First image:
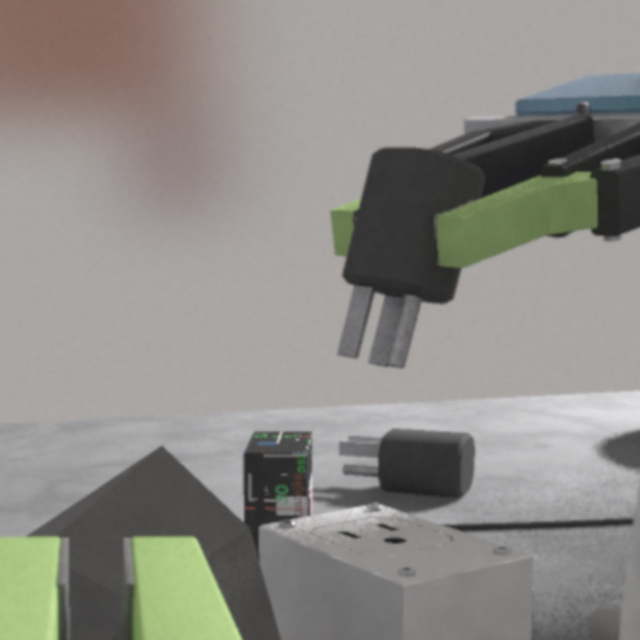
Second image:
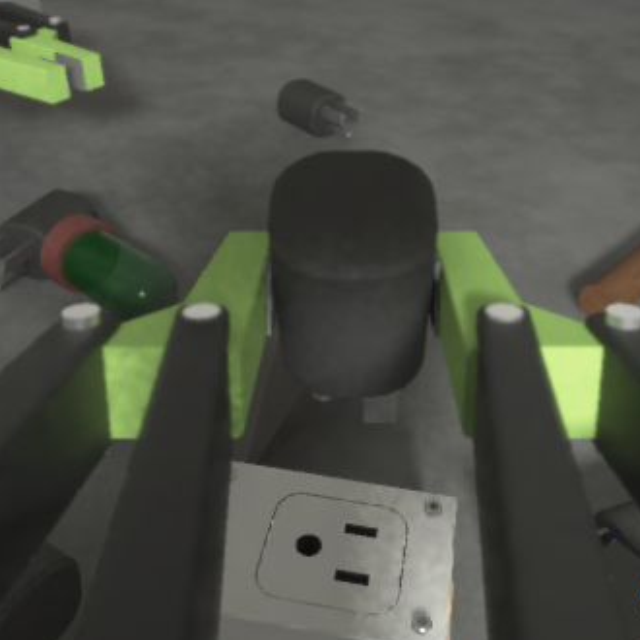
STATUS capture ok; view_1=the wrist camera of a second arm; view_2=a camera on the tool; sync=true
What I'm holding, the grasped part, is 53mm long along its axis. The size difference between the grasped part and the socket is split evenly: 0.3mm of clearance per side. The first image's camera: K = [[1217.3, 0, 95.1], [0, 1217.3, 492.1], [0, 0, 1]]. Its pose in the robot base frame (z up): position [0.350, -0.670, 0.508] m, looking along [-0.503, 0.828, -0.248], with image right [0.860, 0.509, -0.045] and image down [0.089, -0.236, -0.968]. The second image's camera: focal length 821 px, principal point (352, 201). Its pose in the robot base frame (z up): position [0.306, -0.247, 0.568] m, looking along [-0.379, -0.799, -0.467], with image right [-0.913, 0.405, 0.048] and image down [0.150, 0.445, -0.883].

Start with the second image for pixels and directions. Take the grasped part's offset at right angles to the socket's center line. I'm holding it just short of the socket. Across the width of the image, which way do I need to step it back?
To the left.

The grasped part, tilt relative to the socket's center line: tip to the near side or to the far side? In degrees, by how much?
17° to the far side

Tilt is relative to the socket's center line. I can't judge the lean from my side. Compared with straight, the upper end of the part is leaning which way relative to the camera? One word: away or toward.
toward

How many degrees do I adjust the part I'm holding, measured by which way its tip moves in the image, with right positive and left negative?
-2°

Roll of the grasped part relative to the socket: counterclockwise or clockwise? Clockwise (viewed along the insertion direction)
Counterclockwise

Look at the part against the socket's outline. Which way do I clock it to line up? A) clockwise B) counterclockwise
A
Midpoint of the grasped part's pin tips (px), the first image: (377, 364)
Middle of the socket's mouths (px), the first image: (380, 535)
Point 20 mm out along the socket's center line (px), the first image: (381, 463)
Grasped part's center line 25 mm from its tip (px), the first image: (401, 269)
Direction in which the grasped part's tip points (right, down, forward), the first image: [-0.22, 0.97, 0.11]
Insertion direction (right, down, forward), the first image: [0.04, 0.97, 0.25]
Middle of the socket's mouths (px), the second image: (334, 549)
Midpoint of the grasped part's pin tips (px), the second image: (352, 392)
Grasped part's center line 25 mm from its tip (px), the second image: (352, 315)
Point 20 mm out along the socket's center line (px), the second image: (337, 485)
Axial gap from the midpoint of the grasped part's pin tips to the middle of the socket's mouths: 46 mm
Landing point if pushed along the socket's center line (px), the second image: (343, 550)
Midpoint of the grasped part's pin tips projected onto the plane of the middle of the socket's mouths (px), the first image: (375, 533)

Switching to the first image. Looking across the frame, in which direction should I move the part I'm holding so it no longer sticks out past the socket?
To the right.

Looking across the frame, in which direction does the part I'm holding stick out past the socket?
To the left.
